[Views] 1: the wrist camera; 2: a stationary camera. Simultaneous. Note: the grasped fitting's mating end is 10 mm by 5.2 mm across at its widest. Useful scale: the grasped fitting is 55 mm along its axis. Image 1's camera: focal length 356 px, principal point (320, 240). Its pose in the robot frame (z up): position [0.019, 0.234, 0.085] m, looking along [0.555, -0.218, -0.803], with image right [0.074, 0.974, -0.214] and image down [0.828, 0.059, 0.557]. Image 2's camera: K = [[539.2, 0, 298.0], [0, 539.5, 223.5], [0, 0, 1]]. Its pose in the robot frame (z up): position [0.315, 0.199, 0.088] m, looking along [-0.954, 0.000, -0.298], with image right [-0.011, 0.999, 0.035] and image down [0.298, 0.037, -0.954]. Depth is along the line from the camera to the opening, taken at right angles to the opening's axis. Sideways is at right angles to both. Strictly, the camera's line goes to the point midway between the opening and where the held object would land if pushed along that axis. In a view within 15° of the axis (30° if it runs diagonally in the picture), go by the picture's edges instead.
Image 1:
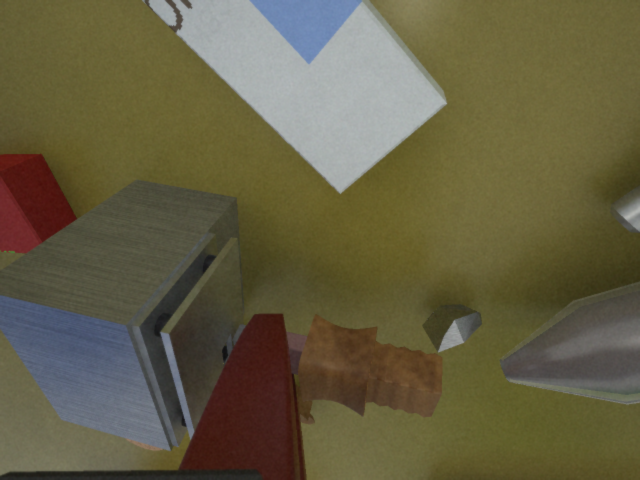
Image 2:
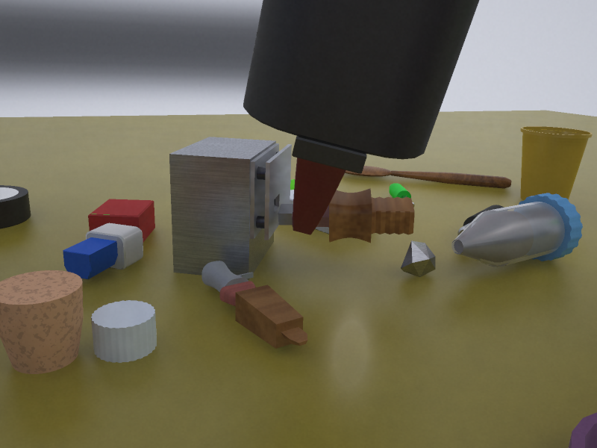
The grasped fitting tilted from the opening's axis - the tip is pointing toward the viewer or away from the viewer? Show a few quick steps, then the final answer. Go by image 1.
Tip at (239, 341)
50 mm back along its center line: (418, 383)
If it were straight, that would be at (415, 383)
The difference has a component of 3.4 px toward the viewer
At about 0.76 px/mm, that's 3.4 / 0.76 = 4.5 mm
Its back end leans asin(4.5 / 50) = 5° that way, so its tip points away from the viewer
So: Away
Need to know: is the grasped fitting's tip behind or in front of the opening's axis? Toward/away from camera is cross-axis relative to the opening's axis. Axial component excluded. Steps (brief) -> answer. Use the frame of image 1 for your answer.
Image 1: tip at (239, 341), opening at (227, 353)
Image 2: tip at (279, 214), opening at (276, 203)
Let g be the gap along the axis, d the offset away from image 1's camera, and s the offset downward in image 1
s ≈ -3.9 mm
In image 1 it looks 2.1 mm out along the axis: 0.95 g + 0.3 d + 0.01 s = 2.1
In image 2 it looks 4.5 mm across the axis (down is positive): 0.77 d - 0.64 s = 4.5
Solving: g = 1.4 mm, d = 2.6 mm
So: Behind
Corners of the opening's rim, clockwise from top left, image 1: (230, 333), (233, 357), (225, 374), (221, 350)
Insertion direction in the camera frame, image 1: [-0.97, -0.19, 0.13]
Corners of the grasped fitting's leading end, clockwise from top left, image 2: (280, 204), (281, 214), (278, 224), (278, 213)
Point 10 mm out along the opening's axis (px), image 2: (300, 204)
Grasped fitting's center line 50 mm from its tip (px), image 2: (400, 215)
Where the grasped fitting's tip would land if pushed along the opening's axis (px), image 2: (276, 213)
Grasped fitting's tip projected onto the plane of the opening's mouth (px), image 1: (234, 340)
